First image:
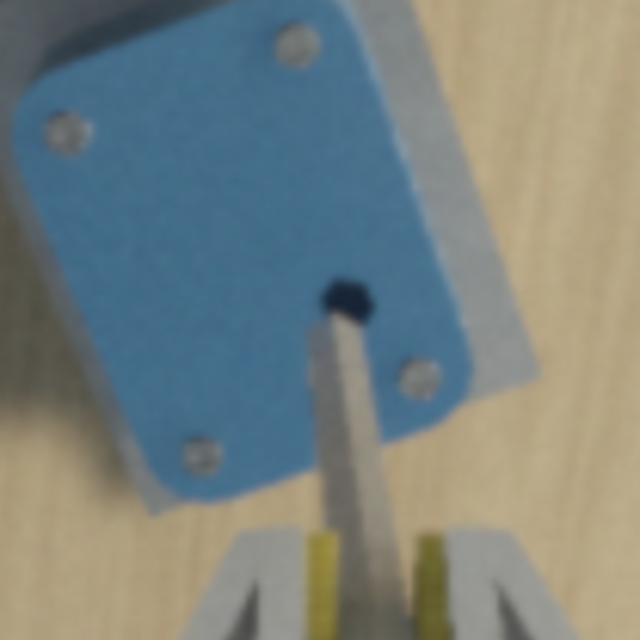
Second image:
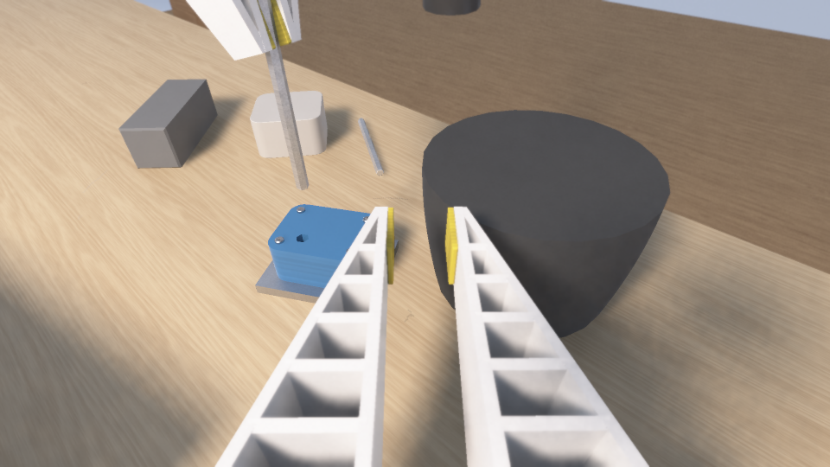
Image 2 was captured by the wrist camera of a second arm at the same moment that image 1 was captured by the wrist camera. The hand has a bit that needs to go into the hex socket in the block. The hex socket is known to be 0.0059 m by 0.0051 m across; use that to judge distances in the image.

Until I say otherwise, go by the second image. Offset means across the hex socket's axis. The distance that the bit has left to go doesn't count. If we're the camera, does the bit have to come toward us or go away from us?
away from us
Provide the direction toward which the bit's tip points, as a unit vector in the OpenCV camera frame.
[0.02, 0.75, 0.66]
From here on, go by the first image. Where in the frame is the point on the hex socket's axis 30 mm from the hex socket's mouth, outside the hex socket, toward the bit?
[357, 408]
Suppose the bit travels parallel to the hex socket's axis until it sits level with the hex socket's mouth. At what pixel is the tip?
[325, 252]
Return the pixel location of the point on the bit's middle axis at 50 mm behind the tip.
[364, 573]
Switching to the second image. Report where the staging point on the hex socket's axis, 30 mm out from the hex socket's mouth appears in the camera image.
[289, 181]
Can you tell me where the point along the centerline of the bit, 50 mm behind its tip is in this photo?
[275, 62]
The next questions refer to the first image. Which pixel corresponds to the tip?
[332, 341]
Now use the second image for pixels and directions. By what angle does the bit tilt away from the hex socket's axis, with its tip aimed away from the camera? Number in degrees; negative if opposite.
0.8
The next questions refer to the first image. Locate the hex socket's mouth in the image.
[346, 305]
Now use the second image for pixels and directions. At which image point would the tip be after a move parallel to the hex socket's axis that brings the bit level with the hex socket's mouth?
[314, 239]
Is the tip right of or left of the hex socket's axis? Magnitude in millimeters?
right, 4.7 mm
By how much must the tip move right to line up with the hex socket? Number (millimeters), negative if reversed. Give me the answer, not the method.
-4.7
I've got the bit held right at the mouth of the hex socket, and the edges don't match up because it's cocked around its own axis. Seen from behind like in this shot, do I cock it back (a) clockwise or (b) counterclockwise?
b
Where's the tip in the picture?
[303, 187]
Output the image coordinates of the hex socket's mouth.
[302, 238]
